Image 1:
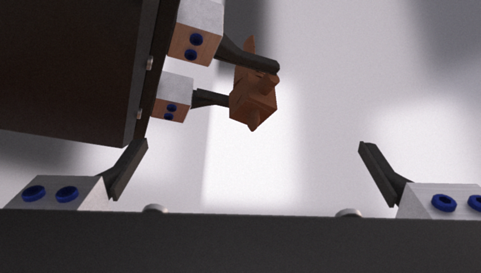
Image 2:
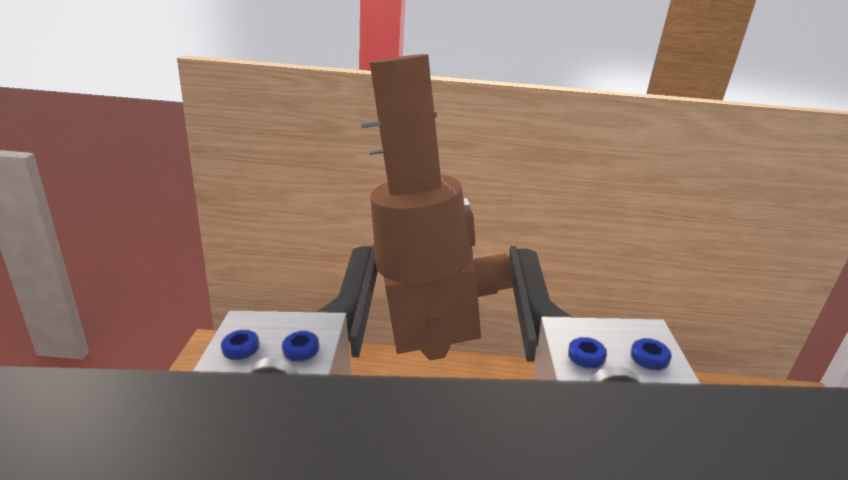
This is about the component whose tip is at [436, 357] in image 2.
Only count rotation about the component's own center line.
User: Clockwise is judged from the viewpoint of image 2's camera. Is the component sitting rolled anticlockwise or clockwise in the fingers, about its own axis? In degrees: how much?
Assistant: anticlockwise, 11°

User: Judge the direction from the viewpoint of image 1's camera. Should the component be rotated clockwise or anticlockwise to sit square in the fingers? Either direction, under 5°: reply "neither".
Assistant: anticlockwise

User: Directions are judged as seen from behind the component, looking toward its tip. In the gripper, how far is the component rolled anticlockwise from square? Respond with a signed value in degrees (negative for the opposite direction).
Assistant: 11
